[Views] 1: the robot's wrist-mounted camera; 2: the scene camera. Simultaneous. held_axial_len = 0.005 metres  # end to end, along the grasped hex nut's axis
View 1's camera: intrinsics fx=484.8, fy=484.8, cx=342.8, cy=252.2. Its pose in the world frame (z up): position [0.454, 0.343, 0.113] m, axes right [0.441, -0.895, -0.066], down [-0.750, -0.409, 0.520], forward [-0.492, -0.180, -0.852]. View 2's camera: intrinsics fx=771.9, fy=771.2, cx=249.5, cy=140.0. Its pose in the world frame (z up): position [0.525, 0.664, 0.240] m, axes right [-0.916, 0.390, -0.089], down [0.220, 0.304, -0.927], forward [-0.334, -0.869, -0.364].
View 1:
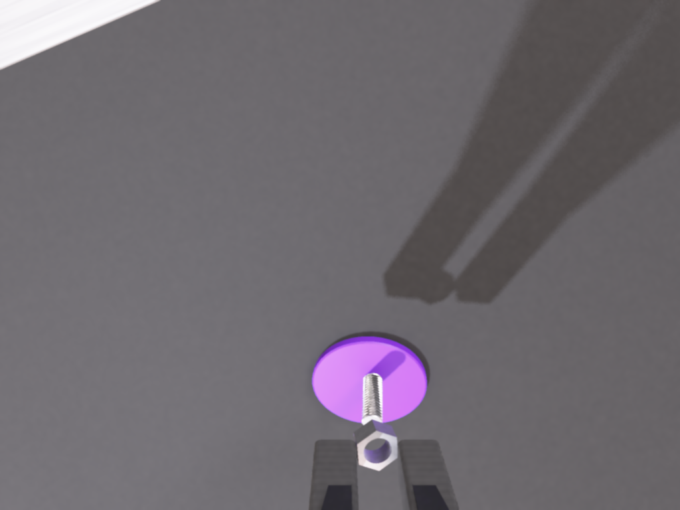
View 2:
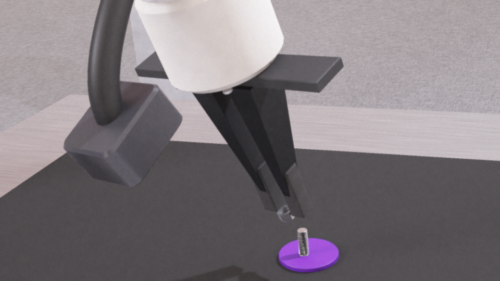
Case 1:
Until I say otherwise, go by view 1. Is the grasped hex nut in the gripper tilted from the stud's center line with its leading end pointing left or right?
Left
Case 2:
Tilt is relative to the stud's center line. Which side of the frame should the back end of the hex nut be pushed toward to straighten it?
Left
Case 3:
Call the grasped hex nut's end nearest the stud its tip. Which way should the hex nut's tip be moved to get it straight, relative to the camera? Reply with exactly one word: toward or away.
toward
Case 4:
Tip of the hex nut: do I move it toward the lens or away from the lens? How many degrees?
Toward the lens, 17°
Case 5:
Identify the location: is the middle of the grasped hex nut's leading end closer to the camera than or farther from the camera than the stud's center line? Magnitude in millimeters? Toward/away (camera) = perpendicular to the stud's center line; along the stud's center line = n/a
11 mm closer
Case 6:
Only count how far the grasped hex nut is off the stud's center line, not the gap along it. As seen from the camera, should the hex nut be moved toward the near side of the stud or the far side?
far
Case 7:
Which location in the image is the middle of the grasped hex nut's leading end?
(373, 438)
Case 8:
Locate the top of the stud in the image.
(372, 422)
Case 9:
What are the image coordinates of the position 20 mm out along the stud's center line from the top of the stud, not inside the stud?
(370, 488)
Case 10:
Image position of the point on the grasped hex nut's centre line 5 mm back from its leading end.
(377, 450)
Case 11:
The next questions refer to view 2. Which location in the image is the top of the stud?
(302, 229)
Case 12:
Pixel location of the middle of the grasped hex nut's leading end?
(288, 216)
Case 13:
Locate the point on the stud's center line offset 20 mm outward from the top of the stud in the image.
(300, 199)
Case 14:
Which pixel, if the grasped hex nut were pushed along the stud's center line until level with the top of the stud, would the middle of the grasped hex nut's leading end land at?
(290, 237)
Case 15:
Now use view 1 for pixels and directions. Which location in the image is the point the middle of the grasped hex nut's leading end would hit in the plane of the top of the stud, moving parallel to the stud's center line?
(373, 394)
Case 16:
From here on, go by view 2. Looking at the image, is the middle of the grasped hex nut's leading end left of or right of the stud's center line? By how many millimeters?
7 mm left
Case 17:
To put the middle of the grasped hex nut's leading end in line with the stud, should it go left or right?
Right
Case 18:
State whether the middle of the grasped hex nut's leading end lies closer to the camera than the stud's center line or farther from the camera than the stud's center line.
Closer
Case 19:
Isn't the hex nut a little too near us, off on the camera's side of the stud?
Yes
